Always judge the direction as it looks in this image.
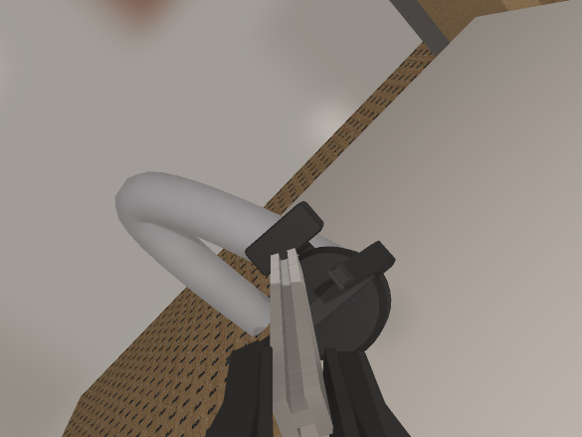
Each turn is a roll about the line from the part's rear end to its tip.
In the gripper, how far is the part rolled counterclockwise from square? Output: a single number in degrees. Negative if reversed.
+19.1

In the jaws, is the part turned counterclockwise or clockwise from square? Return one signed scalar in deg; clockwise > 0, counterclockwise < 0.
-19.1
